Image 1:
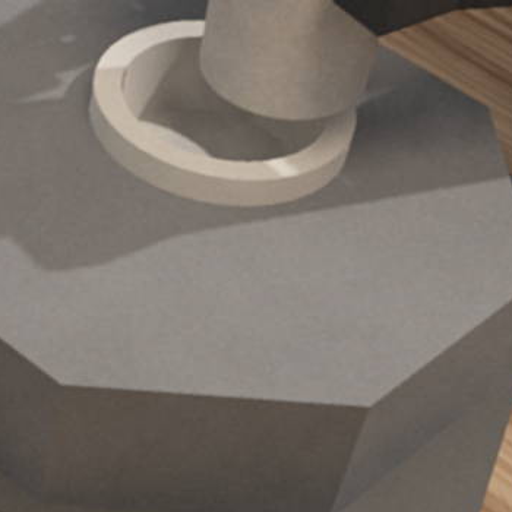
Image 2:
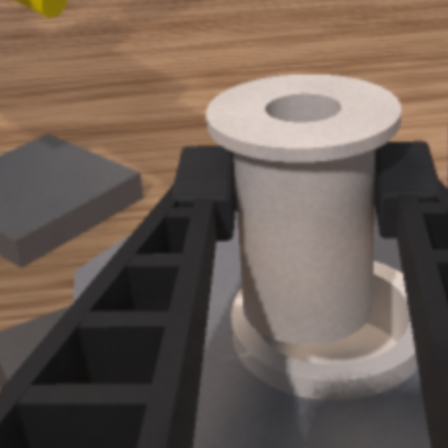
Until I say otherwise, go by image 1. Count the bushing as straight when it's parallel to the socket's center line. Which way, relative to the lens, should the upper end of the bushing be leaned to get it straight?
Away from the lens

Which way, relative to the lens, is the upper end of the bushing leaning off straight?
Toward the lens

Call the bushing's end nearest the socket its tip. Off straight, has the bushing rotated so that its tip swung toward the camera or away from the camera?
Away from the camera

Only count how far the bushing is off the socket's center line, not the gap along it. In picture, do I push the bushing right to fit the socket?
No

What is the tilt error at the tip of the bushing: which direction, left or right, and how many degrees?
Right, 2.0°
